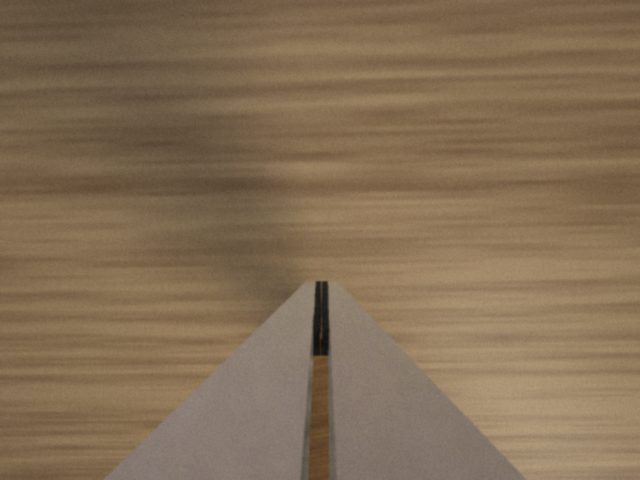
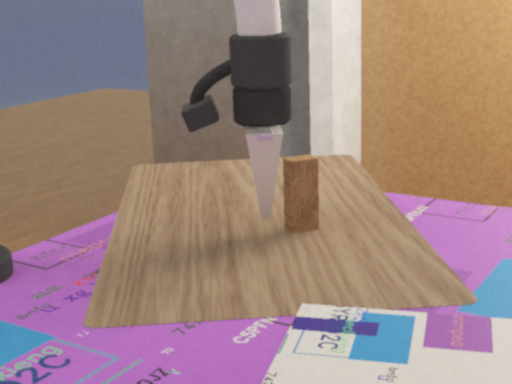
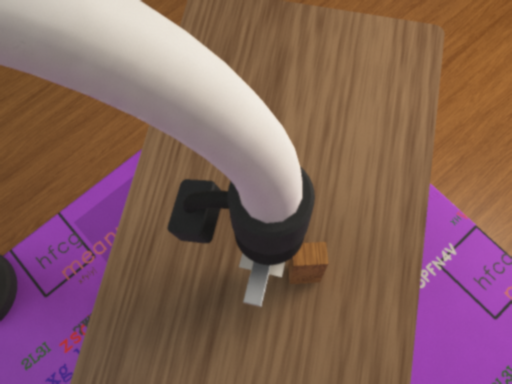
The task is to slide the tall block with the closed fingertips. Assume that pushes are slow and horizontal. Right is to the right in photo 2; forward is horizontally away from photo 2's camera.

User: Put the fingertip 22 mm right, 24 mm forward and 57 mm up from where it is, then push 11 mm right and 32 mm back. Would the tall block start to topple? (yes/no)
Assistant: yes
